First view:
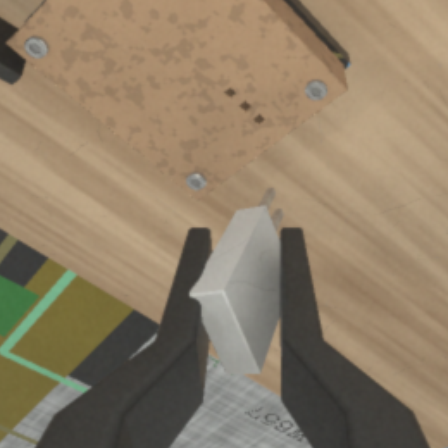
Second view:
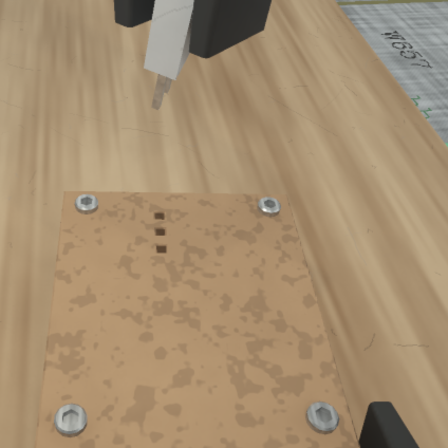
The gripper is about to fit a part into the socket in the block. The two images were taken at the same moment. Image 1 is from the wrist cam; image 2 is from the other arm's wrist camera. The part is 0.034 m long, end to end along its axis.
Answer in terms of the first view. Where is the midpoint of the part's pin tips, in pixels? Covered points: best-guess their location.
(279, 211)
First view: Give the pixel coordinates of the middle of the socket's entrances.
(244, 106)
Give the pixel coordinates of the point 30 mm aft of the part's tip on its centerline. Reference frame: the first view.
(232, 318)
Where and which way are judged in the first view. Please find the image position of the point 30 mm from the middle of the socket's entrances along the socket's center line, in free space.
(231, 183)
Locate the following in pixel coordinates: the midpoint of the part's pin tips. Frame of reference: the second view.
(165, 89)
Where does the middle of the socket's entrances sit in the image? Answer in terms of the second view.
(160, 231)
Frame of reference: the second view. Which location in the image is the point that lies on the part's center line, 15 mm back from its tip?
(179, 27)
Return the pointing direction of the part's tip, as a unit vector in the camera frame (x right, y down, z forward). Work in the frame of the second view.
[-0.15, 0.48, 0.86]
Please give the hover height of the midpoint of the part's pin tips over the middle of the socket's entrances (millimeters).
26.3 mm
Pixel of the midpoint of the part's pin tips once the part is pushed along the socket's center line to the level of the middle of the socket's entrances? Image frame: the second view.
(158, 189)
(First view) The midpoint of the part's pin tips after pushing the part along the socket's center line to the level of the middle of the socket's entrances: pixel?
(282, 141)
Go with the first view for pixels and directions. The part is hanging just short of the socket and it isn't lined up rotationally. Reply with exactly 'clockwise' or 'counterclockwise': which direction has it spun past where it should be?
clockwise
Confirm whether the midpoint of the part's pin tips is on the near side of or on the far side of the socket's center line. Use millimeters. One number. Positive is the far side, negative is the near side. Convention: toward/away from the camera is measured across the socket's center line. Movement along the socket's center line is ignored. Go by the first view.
+9.2
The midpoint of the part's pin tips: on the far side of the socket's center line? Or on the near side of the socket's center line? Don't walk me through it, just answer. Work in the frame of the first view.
far side
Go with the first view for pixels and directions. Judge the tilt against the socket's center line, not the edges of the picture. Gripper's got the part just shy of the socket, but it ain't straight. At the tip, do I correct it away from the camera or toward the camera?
Toward
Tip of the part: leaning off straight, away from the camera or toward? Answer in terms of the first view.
Away
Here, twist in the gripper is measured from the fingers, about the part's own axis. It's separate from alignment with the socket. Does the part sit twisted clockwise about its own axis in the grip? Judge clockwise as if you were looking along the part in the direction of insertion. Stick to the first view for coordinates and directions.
no
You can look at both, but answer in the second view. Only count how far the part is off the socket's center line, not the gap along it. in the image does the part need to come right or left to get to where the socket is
right
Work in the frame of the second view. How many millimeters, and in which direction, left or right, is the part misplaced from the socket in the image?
1.3 mm, left
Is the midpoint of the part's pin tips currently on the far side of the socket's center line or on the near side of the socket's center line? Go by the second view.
far side
